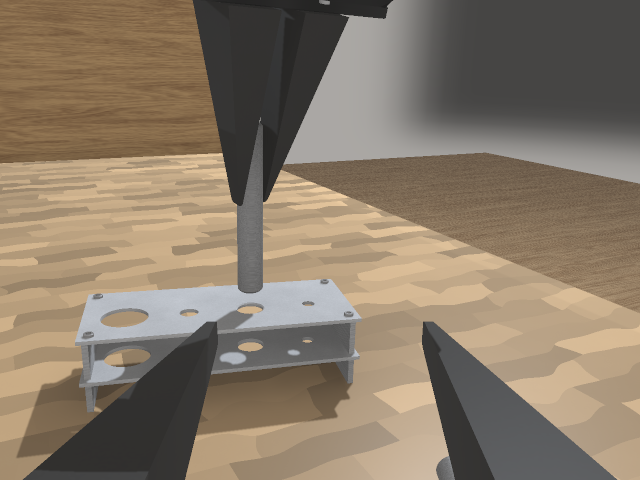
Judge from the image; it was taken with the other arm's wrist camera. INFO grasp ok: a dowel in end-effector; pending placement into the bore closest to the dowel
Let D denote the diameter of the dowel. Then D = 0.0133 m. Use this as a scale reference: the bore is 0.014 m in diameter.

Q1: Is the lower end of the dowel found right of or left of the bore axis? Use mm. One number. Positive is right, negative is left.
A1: 0.1
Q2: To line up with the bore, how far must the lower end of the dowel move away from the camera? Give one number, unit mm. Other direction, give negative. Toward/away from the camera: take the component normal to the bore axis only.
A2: 0.2
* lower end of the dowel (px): x=250, y=289
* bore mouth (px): x=250, y=308
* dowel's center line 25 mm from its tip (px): x=250, y=245
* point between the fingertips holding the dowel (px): x=249, y=201
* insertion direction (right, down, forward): [-0.03, 0.96, 0.29]
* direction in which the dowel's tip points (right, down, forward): [-0.03, 0.96, 0.29]
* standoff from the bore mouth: 10.7 mm
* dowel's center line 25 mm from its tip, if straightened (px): x=250, y=245
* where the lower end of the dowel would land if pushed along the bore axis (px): x=250, y=308
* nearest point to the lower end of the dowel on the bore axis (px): x=250, y=289
